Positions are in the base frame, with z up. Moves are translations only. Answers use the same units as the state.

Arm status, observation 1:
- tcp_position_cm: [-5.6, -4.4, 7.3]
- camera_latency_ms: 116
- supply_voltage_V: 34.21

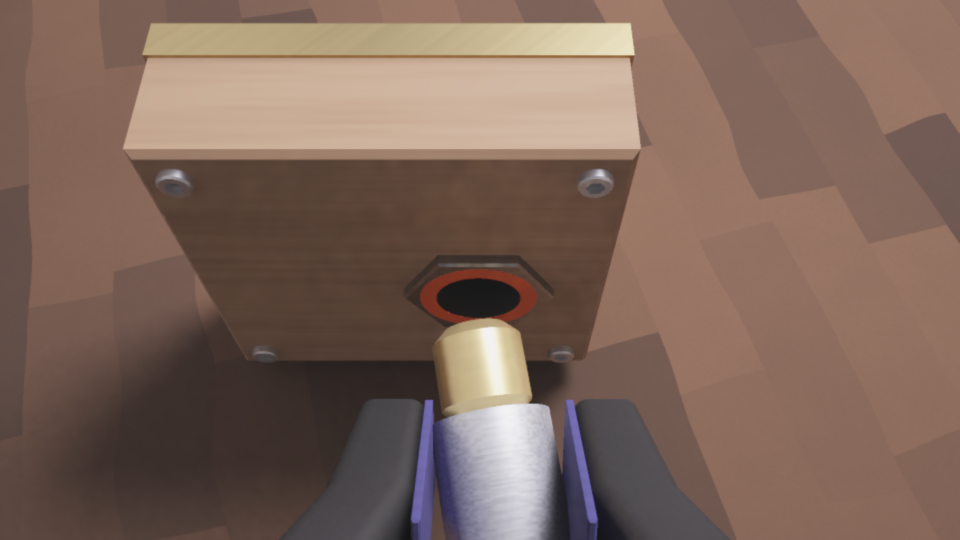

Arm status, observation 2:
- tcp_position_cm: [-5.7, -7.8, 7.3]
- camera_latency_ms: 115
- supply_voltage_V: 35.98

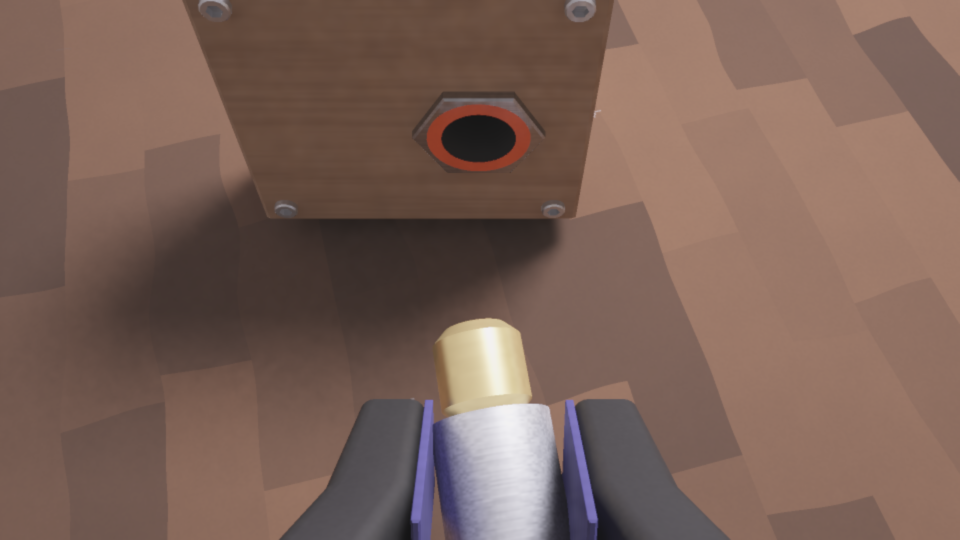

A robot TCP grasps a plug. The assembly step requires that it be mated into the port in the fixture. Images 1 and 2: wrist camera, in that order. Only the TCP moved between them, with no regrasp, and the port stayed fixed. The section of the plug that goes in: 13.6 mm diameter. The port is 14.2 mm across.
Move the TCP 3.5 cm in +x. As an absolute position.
[-2.2, -7.8, 7.3]

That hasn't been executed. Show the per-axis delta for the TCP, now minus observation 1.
[-0.1, -3.4, 0.0]
